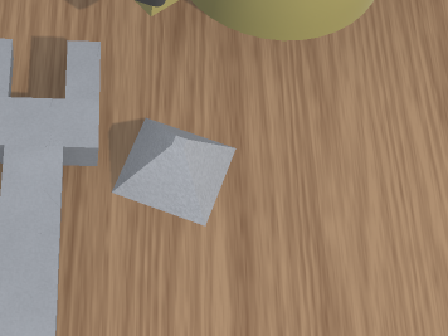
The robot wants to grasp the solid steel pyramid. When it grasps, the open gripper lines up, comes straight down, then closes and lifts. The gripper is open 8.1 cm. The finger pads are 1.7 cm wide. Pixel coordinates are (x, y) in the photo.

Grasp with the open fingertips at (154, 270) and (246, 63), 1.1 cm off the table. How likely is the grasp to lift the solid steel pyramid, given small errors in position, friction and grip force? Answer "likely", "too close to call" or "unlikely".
unlikely
